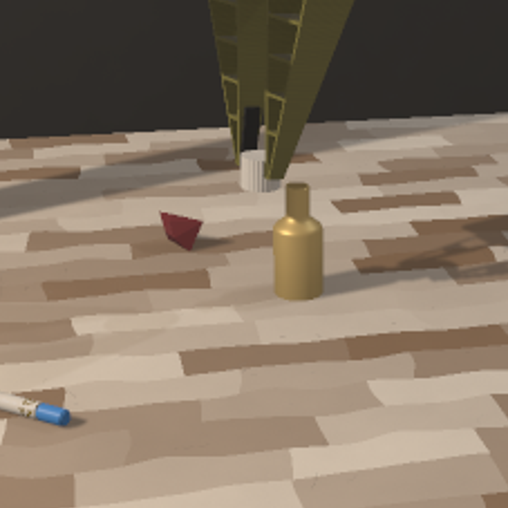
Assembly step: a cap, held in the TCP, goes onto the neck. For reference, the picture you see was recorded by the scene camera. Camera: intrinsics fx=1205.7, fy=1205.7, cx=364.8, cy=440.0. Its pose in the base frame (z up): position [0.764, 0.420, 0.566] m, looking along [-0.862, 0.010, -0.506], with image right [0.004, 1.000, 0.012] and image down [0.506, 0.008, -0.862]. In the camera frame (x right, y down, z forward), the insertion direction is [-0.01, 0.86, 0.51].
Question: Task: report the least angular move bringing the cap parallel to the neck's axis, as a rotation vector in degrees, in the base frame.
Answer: [2, 2, 0]

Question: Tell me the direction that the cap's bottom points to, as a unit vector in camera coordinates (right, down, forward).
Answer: [-0.05, 0.88, 0.48]

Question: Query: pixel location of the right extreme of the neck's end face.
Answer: (309, 185)

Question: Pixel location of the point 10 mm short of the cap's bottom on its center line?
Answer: (260, 165)

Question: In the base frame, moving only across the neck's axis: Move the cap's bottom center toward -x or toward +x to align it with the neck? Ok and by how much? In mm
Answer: Can't tell exactly from this view: probably between 15 mm -x and 1 mm -x. A closer look or another angle would help.

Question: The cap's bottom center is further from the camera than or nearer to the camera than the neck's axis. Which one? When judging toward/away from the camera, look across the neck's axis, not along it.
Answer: nearer

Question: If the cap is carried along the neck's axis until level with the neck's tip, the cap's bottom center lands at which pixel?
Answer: (261, 193)

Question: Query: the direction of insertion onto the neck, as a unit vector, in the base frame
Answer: [0.00, 0.00, -1.00]

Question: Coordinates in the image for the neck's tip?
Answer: (297, 185)

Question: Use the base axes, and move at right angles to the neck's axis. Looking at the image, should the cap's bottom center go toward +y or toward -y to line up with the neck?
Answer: +y

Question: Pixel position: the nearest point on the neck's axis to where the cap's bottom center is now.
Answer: (297, 178)

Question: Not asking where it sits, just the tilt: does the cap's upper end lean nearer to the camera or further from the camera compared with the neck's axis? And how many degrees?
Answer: further, 1°

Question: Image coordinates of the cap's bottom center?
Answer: (260, 186)

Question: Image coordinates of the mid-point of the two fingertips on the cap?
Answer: (259, 171)
